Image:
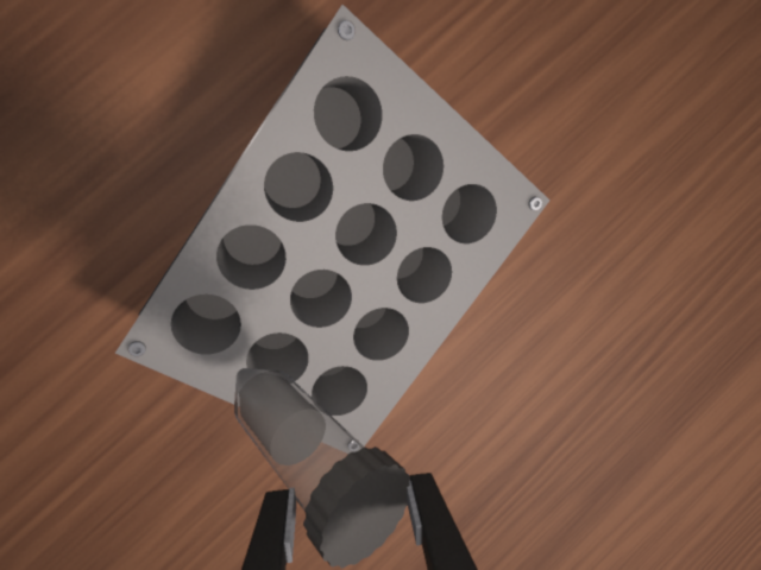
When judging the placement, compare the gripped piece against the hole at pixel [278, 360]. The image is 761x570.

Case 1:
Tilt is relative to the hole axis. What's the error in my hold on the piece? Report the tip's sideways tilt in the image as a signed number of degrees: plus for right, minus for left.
-23.2°
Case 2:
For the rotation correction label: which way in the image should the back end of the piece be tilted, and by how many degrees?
Left, 23.2°
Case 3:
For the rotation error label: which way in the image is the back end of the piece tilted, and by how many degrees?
Right, 23.2°
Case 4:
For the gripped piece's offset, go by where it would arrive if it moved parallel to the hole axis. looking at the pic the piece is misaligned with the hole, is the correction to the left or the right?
to the right
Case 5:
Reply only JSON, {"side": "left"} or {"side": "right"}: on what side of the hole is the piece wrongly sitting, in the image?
{"side": "left"}
